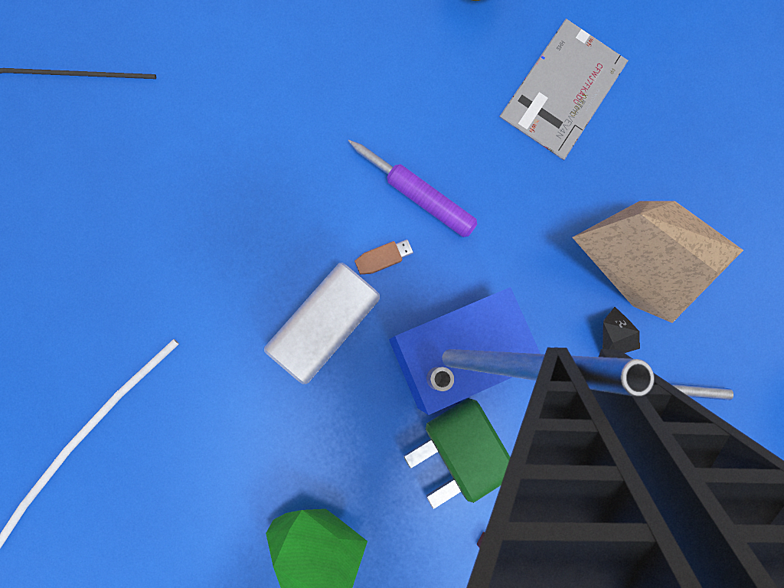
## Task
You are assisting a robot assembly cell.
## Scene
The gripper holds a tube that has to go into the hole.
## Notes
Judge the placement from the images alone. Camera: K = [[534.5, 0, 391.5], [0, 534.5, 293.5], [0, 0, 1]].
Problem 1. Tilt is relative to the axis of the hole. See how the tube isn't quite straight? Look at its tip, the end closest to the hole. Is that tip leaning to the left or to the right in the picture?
Left

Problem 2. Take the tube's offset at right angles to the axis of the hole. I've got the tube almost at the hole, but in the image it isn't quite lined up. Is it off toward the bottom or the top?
top

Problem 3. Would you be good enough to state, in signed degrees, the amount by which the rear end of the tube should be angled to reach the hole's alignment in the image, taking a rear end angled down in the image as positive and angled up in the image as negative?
-2°

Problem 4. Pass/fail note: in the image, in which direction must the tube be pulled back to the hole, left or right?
Right

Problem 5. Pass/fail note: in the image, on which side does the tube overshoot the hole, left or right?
Left
